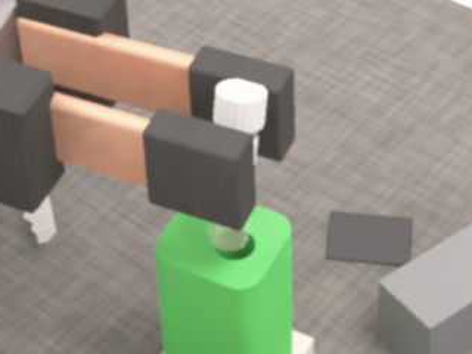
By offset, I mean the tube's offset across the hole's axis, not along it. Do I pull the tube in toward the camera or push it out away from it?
Push it out away from the camera, 3.4 mm.

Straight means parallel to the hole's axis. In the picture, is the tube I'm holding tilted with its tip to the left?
Yes

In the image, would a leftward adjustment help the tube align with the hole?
No

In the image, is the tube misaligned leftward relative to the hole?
Yes

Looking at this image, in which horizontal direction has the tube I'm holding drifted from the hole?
To the left.

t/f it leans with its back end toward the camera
false

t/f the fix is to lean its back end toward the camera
true
